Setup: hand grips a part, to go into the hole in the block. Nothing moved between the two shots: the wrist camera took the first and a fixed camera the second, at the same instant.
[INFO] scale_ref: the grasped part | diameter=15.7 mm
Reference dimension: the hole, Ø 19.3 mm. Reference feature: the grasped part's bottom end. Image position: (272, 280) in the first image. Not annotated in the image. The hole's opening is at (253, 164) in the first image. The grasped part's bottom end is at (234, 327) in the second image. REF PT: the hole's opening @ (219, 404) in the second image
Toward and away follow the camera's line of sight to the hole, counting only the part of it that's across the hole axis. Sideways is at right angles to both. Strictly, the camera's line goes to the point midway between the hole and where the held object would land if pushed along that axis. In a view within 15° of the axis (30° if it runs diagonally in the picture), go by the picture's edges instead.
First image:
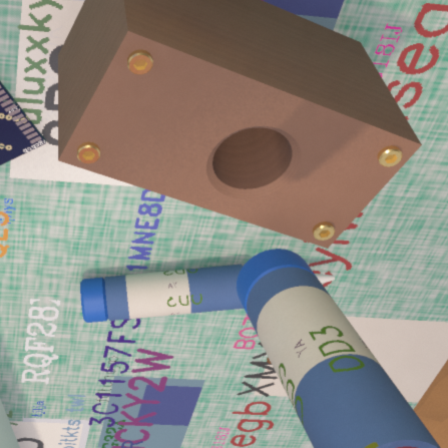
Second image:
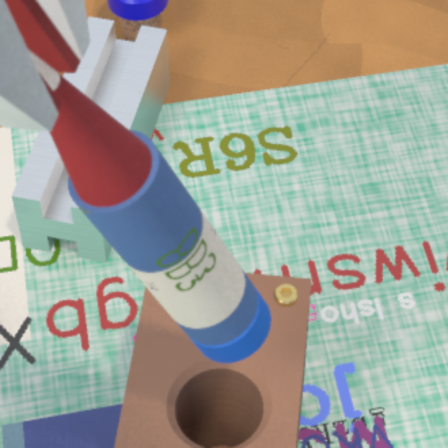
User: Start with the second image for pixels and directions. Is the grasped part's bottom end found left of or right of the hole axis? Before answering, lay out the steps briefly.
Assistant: Leading end at (234, 327), hole at (219, 404)
Gap along the axis ≈ 34.6 mm
Pushed straight in, it lands at (235, 410)
Its miss has a component of 16.1 px right
Scale that way ≈ 4.64 px/mm
Offset = 16.1 / 4.64 = 3.5 mm
So: right
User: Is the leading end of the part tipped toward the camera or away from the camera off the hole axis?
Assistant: away
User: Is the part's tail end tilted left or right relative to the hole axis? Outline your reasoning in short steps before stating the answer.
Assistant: Leading end at (234, 327)
50 mm back along its center line: (132, 196)
If it were straight, that would be at (232, 170)
The difference has a component of 100.6 px left
At about 6.12 px/mm, that's 100.6 / 6.12 = 16.4 mm
Its tail end leans asin(16.4 / 50) = 19° that way, so its leading end points right
So: left
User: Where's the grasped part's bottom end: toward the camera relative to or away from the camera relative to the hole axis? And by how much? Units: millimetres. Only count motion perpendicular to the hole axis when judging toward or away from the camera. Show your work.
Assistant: The second image: leading end at (234, 327), hole at (219, 404)
The first image: leading end at (272, 280), hole at (253, 164)
Let g be the gap along the axis, d the offset away from the second image's camera, and s the offset to the right in the second image
s ≈ 3.5 mm
In the second image it looks 14.4 mm out along the axis: 0.46 g + 0.89 d - 0.01 s = 14.4
In the first image it looks 24.3 mm out along the axis: 0.66 g + 0.45 d + 0.6 s = 24.3
Solving: g = 34.9 mm, d = -1.8 mm
So: toward, 1.8 mm
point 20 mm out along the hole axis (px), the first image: (271, 221)
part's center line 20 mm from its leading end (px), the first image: (304, 333)
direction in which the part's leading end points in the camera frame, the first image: [-0.07, -0.35, 0.94]
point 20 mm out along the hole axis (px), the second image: (217, 358)
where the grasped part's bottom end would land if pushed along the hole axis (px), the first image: (241, 173)
